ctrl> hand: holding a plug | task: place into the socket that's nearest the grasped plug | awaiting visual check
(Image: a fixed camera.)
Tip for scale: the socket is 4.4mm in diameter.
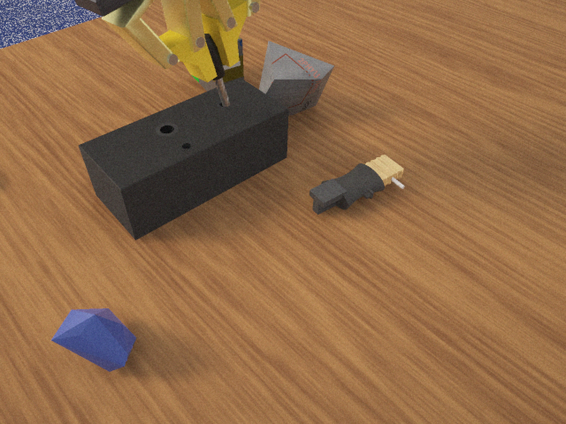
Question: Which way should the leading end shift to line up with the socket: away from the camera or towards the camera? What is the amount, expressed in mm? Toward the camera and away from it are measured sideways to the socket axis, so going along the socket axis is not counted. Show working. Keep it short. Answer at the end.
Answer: Leading end at (226,105), socket at (223,104)
Gap along the axis ≈ 6.5 mm
Pushed straight in, it lands at (227,116)
Its miss has a component of 11.9 px towards the camera
Scale that way ≈ 1.06 px/mm
Offset = 11.9 / 1.06 = 11.2 mm
=> away, 11.2 mm

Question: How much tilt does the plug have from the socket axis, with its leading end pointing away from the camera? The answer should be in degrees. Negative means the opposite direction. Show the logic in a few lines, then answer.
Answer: Leading end at (226,105)
30 mm back along its center line: (210,53)
If it were straight, that would be at (222,50)
The difference has a component of 0.7 px towards the camera
At about 1.03 px/mm, that's 0.7 / 1.03 = 0.7 mm
Its rear end leans asin(0.7 / 30) = 1° that way, so its leading end points away from the camera
=> 1

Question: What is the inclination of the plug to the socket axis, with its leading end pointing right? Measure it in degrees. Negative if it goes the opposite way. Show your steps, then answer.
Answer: Leading end at (226,105)
30 mm back along its center line: (210,53)
If it were straight, that would be at (222,50)
The difference has a component of 13.0 px left
At about 2.14 px/mm, that's 13.0 / 2.14 = 6.1 mm
Its rear end leans asin(6.1 / 30) = 12° that way, so its leading end points right
=> 12

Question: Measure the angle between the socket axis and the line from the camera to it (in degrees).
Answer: 57 degrees

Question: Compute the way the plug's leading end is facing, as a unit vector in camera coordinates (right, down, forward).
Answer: [0.18, 0.64, 0.74]

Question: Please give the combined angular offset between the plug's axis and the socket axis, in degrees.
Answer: 12 degrees
